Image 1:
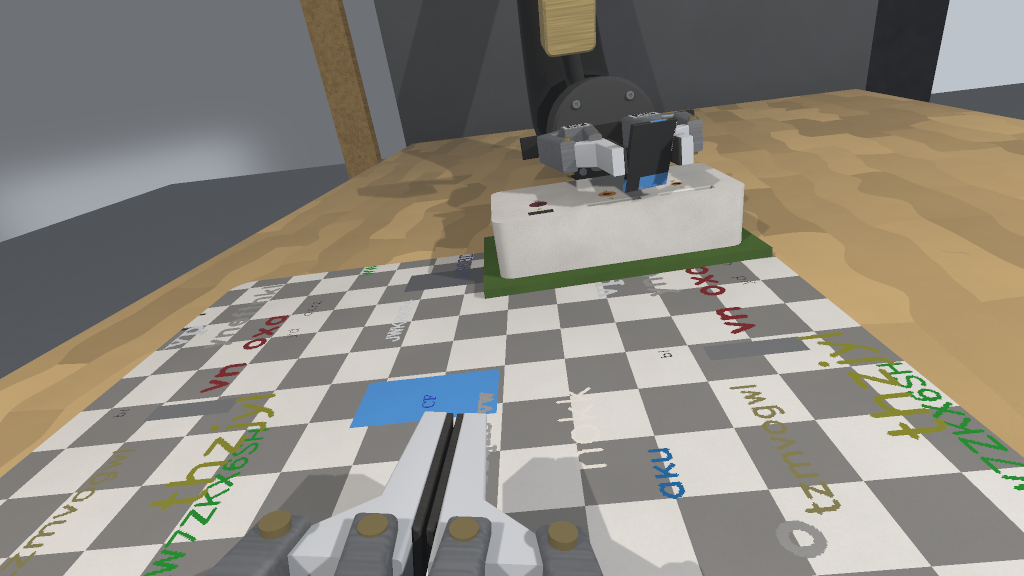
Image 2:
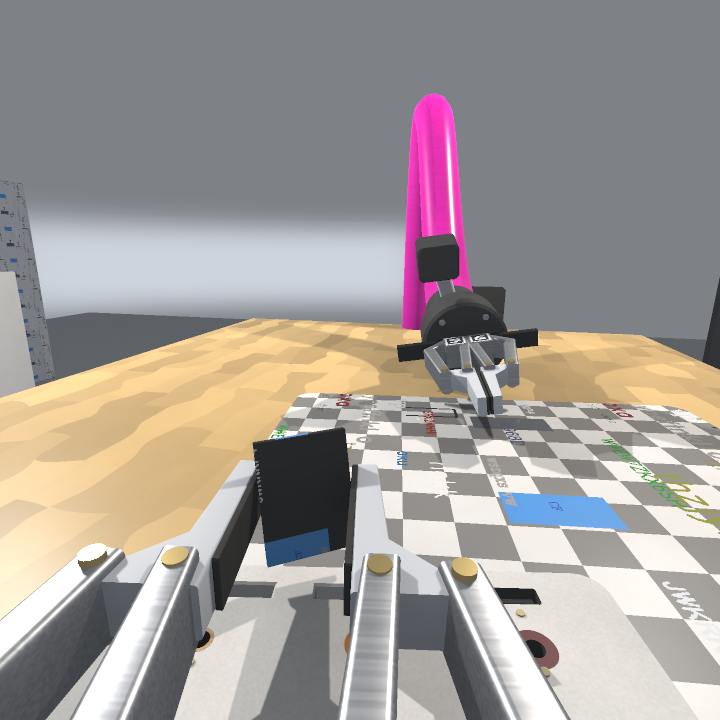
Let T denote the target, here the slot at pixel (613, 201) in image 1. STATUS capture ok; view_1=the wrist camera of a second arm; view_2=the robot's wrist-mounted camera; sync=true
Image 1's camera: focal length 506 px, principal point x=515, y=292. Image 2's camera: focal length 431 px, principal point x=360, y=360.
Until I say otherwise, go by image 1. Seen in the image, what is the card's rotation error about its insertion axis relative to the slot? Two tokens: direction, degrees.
anticlockwise 20.1

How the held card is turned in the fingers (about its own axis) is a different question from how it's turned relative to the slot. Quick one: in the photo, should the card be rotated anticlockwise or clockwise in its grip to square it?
It should be rotated clockwise in its grip.

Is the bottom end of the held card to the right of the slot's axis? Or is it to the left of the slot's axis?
Right

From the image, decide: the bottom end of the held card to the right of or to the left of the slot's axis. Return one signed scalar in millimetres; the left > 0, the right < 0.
-15.2

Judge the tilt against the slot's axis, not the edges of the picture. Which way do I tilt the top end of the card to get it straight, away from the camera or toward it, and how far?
Away from the camera, 9.0 degrees

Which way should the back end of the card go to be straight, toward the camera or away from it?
Away from the camera, by 9.0°.

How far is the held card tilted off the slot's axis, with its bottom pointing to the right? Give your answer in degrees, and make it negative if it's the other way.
-9.1

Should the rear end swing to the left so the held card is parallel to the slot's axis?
Yes

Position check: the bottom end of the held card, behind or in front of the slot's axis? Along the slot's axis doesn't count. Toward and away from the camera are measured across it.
In front

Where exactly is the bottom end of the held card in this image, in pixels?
x=644, y=187

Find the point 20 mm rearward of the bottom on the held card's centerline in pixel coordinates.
x=650, y=147

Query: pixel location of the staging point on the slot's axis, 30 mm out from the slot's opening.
x=610, y=140

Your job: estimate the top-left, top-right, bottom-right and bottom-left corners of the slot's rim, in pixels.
x=587, y=204, x=638, y=196, x=640, y=198, x=588, y=206

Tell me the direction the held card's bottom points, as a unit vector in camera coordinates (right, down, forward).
[0.01, 0.81, 0.59]

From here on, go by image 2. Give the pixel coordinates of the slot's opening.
x=366, y=592

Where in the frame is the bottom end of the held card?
x=313, y=554

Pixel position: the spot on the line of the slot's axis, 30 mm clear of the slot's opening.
x=368, y=485

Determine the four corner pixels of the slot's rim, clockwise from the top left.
x=316, y=584, x=417, y=587, x=419, y=599, x=314, y=597

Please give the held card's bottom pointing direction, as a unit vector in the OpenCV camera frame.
[0.10, 0.99, 0.05]

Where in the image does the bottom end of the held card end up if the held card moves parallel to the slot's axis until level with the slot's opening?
x=313, y=574

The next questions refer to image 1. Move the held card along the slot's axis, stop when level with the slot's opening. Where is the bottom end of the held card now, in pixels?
x=644, y=200

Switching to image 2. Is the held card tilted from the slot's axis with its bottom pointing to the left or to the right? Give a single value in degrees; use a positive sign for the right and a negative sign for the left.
5.9

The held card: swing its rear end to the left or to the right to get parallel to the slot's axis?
Right
